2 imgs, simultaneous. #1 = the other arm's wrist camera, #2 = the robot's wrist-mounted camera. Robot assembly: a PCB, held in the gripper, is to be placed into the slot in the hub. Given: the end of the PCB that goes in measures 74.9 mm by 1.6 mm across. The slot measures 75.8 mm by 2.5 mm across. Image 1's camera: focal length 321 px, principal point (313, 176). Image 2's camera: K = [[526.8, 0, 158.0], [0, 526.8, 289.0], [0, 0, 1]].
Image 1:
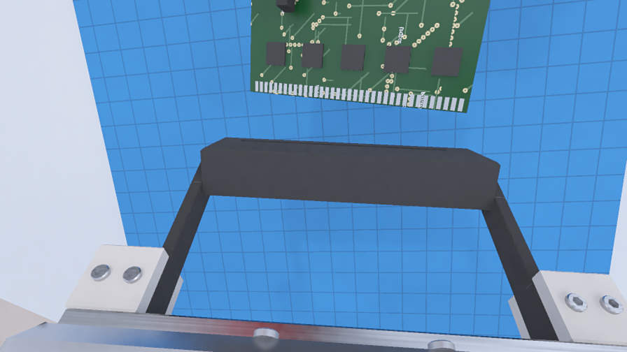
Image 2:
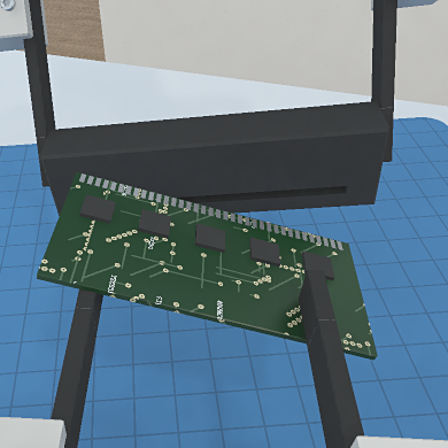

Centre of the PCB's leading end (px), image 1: (345, 101)
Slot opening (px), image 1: (342, 145)
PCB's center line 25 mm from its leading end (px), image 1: (353, 19)
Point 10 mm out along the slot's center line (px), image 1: (344, 118)
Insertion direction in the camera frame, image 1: [-0.04, 0.96, 0.27]
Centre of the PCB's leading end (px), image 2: (215, 210)
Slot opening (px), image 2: (214, 198)
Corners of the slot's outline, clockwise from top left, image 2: (91, 203), (345, 186), (343, 193), (93, 210)
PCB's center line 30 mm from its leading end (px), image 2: (212, 288)
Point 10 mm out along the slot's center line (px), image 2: (215, 219)
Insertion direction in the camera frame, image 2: [0.06, -0.71, 0.71]
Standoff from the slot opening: 16 mm
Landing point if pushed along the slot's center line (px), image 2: (214, 176)
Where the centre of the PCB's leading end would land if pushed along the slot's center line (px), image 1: (342, 148)
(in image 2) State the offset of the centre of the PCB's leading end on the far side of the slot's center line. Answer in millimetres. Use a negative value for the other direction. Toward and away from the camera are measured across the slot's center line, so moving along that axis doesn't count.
-8
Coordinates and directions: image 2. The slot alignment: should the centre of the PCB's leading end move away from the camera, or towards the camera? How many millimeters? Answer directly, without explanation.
Away, 8 mm
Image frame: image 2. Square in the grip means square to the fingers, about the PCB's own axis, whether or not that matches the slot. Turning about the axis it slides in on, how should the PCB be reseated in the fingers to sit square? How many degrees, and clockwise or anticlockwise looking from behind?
13 degrees anticlockwise
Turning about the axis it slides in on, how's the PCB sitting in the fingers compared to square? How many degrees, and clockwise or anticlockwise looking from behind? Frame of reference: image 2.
13 degrees clockwise
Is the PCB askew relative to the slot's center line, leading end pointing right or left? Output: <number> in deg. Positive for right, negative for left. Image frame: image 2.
+2
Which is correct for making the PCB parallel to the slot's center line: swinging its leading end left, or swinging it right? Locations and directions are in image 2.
Left
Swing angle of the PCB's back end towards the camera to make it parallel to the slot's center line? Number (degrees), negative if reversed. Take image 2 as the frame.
-1
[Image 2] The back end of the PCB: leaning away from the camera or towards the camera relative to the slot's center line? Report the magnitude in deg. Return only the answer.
Towards, 1°
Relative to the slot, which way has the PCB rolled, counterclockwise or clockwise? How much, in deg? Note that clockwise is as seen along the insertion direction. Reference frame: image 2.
Clockwise, 21°
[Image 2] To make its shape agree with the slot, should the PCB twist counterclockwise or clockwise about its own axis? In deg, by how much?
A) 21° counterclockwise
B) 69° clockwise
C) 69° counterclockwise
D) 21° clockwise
A
